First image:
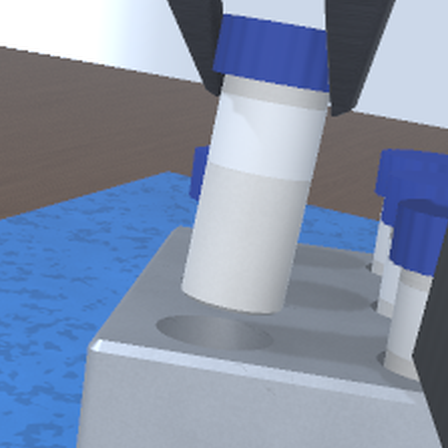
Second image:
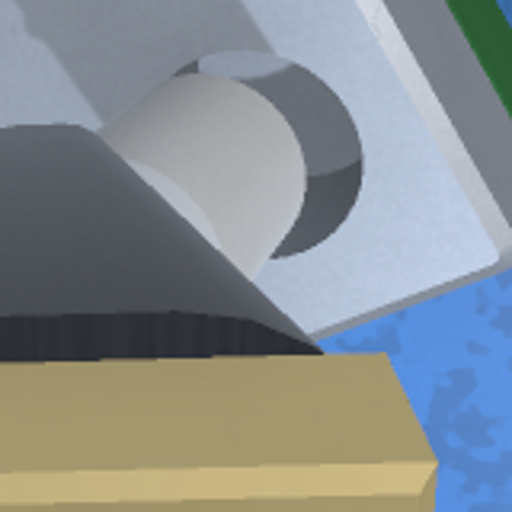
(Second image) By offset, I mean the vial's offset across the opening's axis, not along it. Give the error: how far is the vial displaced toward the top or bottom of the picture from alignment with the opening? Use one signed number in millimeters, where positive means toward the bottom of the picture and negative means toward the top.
-0.9 mm

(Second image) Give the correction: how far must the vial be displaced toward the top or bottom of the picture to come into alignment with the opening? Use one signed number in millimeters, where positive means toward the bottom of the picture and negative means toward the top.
+0.9 mm

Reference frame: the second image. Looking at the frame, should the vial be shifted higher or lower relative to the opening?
Lower

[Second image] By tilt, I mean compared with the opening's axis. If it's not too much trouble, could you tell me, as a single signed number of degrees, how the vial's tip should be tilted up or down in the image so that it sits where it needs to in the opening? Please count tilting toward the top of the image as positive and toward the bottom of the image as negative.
+2°

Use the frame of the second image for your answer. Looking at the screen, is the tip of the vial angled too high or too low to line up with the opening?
Too low

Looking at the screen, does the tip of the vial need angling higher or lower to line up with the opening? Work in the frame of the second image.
Higher

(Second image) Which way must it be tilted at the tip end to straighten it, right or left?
left

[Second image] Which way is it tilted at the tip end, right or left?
right

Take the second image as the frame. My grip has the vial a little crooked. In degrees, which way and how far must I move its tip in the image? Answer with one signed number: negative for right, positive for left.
4°

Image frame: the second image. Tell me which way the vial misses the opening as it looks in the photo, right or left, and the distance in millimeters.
Left, 3.0 millimeters

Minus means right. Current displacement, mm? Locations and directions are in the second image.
3.0 mm

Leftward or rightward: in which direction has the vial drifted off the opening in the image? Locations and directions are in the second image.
Leftward
